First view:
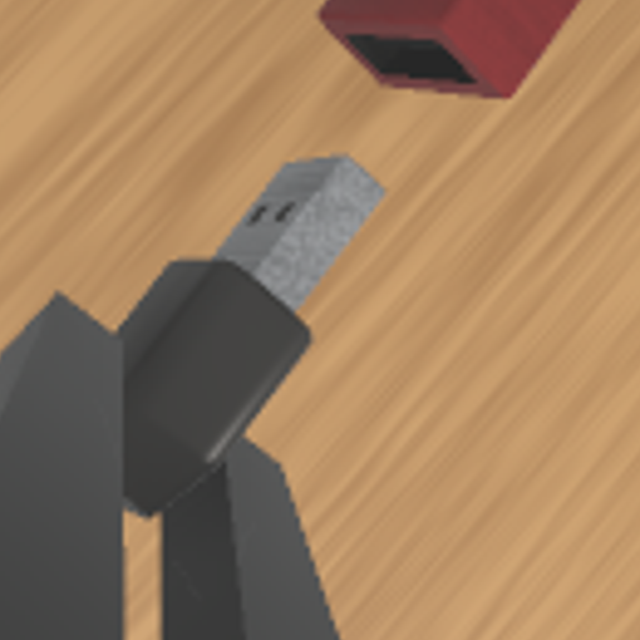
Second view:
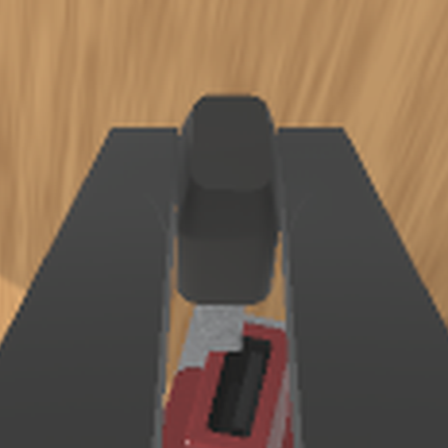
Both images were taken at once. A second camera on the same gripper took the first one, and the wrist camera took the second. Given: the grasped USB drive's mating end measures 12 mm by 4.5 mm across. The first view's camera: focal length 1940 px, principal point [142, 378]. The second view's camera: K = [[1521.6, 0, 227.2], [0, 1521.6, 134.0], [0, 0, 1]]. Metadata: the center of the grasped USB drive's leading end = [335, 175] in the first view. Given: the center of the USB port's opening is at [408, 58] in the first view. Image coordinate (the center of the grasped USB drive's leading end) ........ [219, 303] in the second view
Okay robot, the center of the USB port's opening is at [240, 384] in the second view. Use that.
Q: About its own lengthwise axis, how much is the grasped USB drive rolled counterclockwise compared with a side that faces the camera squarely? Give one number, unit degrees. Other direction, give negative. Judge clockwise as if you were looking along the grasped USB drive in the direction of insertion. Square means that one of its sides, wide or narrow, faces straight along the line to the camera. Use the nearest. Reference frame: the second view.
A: 3
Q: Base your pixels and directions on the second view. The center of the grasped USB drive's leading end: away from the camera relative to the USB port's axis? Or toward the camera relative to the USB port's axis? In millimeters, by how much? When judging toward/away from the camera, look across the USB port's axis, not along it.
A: Away, 5.1 mm
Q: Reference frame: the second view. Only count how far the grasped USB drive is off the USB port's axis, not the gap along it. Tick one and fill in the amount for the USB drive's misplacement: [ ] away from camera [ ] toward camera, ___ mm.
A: Away from camera, 5.1 mm
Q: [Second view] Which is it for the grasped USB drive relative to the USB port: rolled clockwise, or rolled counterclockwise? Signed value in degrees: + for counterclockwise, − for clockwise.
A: 13
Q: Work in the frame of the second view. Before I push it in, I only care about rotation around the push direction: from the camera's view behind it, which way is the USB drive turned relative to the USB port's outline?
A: Counterclockwise
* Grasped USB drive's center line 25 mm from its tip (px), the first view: [139, 430]
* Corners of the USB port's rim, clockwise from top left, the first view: [341, 33], [438, 40], [479, 84], [380, 74]
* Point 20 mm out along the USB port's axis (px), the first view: [256, 270]
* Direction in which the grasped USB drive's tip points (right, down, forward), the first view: [0.60, -0.78, 0.16]
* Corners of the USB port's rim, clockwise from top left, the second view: [230, 332], [273, 341], [249, 439], [205, 430]
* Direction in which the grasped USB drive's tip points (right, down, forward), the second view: [-0.04, 0.59, 0.81]
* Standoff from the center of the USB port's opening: 9.0 mm
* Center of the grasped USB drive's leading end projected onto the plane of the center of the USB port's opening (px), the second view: [219, 343]
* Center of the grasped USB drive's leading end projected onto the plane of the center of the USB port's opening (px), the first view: [401, 83]
